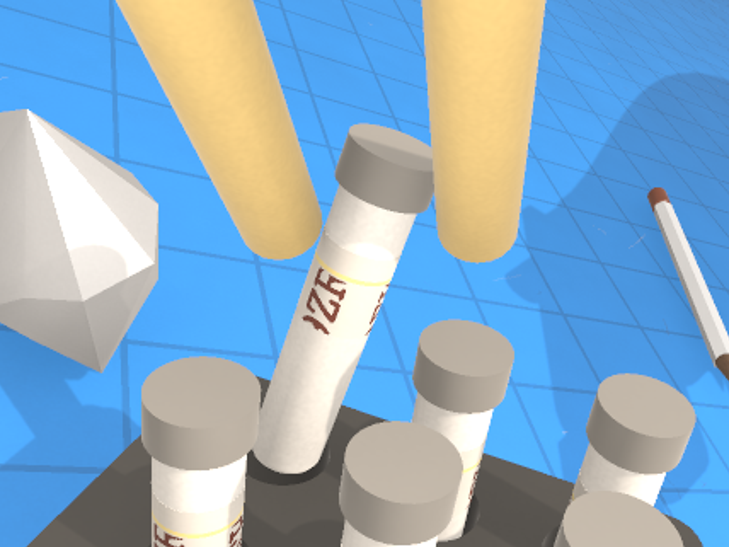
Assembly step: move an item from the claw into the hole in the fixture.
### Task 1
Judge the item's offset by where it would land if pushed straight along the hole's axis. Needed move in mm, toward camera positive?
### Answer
-1.2 mm

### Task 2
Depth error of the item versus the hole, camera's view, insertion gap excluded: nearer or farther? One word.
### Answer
nearer

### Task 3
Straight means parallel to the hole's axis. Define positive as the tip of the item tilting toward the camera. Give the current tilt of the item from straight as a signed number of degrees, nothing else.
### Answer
2

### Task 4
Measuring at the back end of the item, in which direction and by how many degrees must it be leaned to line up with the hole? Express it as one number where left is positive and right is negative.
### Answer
+12°

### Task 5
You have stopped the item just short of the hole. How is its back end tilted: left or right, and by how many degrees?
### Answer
Right, 12°
